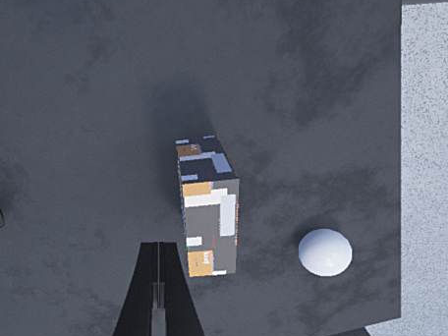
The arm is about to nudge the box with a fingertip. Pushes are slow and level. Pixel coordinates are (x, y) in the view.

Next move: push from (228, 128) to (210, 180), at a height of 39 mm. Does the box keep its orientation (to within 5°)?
Yes

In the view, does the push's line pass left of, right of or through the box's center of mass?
Through it

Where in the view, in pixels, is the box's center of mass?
(203, 202)

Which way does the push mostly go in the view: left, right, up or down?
down
